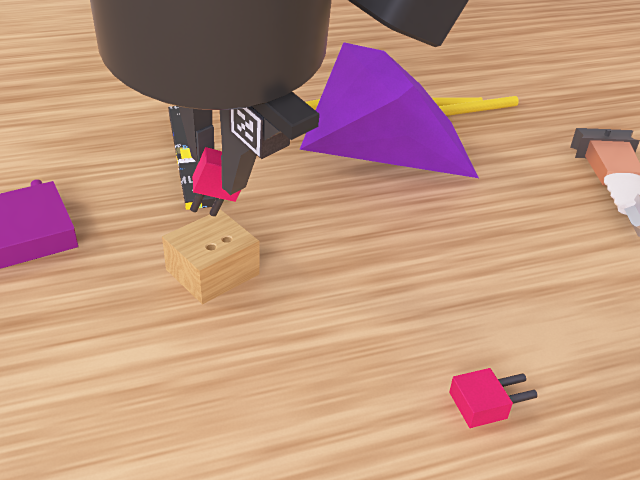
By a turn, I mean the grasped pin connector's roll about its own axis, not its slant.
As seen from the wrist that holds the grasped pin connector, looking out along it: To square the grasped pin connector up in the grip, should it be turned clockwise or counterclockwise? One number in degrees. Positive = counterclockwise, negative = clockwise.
32
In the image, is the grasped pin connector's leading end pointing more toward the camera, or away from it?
Away
